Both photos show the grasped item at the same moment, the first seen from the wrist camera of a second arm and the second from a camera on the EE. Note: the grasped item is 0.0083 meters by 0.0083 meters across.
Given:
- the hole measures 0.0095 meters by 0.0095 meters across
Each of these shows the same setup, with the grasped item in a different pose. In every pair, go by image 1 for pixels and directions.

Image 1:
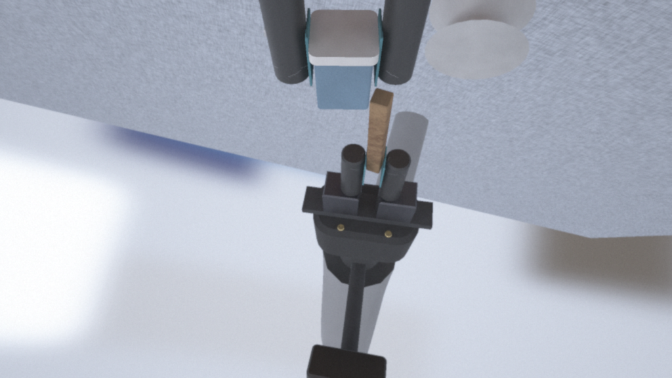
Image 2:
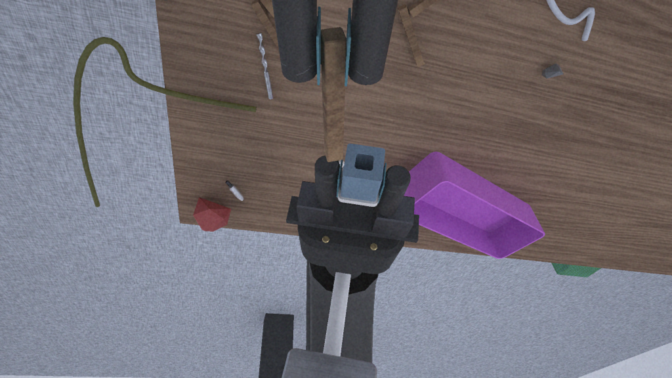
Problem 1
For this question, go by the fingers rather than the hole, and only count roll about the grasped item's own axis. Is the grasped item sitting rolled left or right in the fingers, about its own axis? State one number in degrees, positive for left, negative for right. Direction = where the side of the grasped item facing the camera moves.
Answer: 13.7

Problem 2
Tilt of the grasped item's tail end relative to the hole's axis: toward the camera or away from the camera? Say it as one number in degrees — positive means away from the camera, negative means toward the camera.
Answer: 5.7
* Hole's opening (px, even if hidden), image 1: (343, 89)

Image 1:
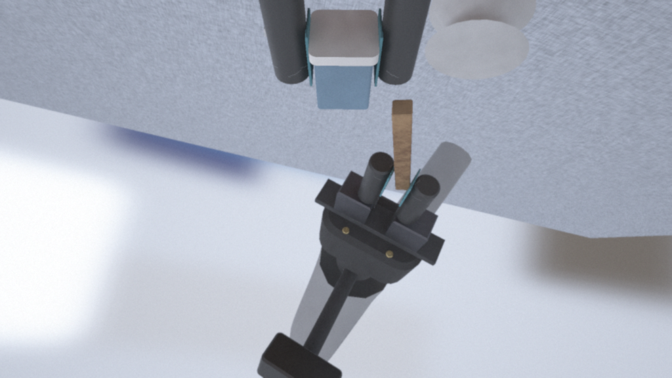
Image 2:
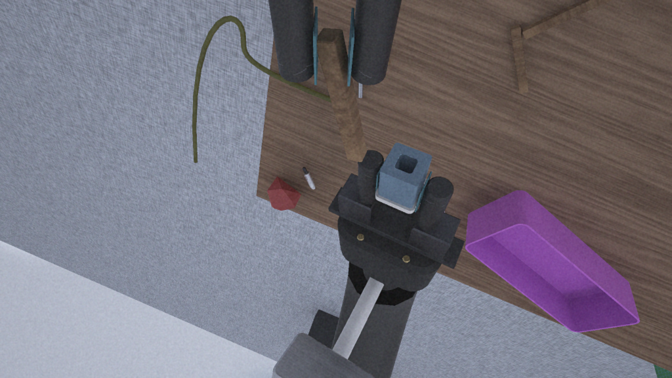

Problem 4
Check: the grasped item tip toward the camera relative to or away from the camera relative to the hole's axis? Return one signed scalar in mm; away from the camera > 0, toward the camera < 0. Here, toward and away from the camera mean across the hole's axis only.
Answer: -4.3

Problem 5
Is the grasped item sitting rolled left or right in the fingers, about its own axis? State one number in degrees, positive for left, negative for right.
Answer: -22.9
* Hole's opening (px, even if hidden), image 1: (343, 89)

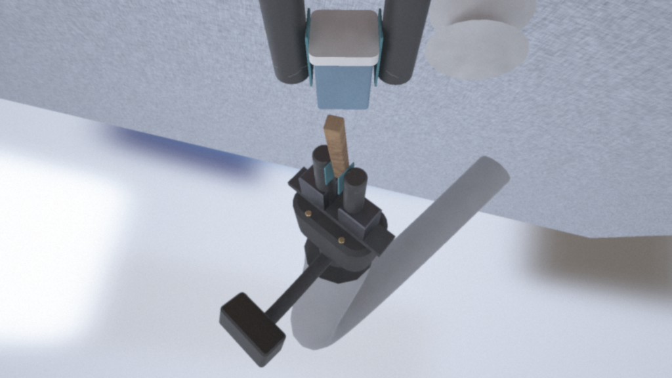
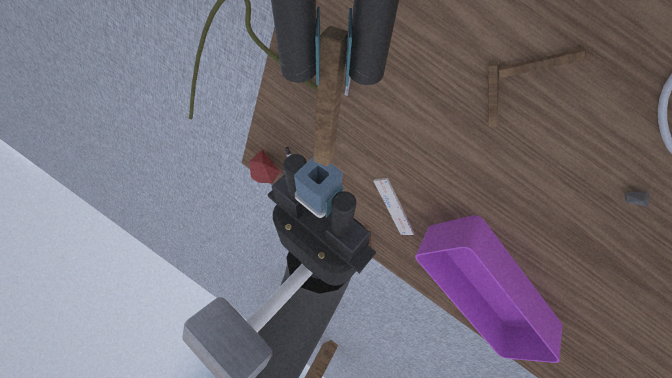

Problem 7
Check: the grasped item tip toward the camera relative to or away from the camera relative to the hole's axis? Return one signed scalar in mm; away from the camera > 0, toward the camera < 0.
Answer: -0.2

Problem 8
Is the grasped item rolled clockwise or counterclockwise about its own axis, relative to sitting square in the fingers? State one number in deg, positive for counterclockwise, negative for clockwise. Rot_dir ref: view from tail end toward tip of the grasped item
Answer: -23.5

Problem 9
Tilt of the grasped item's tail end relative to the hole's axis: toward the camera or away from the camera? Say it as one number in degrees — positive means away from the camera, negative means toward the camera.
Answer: 9.5
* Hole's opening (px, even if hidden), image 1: (343, 89)

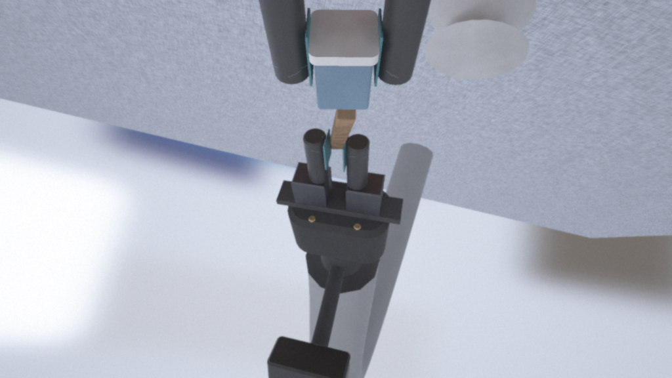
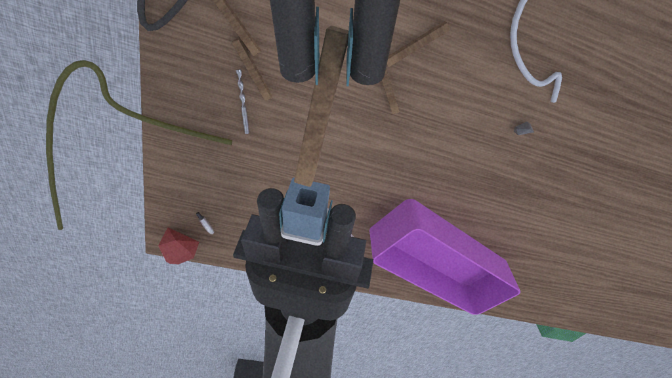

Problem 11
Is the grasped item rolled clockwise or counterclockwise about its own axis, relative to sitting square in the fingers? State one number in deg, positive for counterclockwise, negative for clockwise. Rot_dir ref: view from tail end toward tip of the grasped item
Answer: -9.0

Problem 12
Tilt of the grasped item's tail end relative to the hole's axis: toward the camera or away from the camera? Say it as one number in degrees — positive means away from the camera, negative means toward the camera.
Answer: 22.2
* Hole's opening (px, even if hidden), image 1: (343, 89)

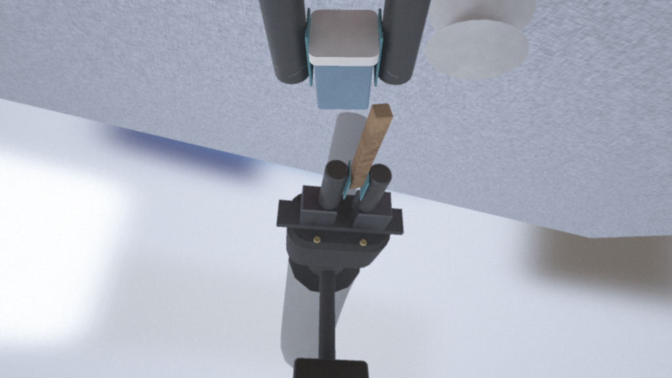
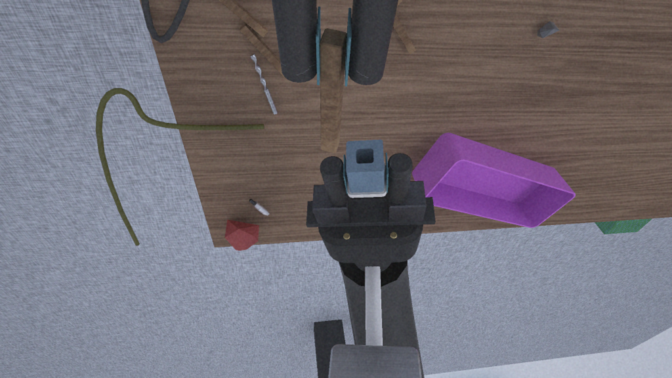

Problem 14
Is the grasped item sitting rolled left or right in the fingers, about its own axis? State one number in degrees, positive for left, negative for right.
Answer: -13.8

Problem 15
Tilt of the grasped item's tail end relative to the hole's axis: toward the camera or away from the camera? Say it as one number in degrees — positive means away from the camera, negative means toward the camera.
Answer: -1.4
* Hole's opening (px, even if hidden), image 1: (343, 89)

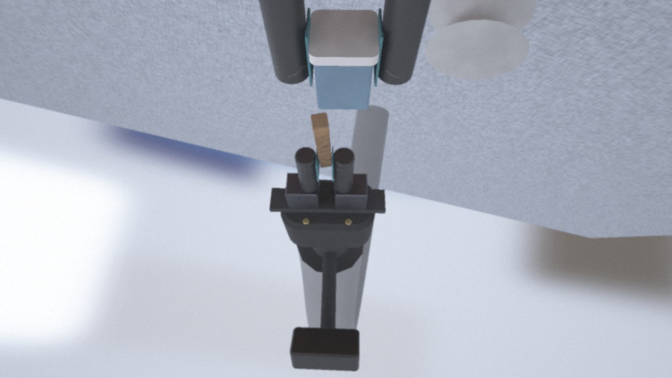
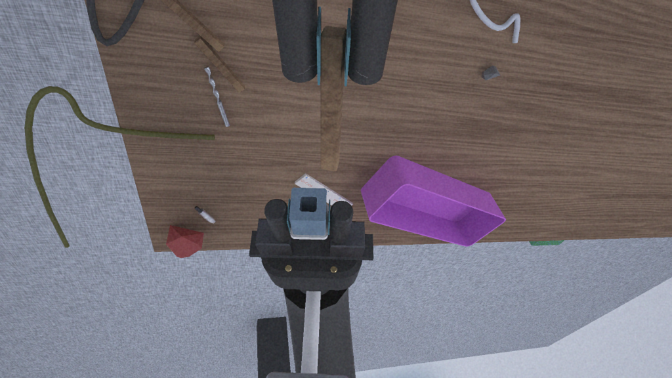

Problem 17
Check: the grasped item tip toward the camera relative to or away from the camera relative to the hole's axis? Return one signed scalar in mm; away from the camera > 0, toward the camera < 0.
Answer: 8.6

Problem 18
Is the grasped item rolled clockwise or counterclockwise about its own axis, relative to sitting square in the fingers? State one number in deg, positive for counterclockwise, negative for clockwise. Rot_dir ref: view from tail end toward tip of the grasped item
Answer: -10.3

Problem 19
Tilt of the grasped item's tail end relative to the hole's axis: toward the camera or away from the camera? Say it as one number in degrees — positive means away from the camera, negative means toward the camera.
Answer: 13.7
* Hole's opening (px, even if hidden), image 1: (343, 89)
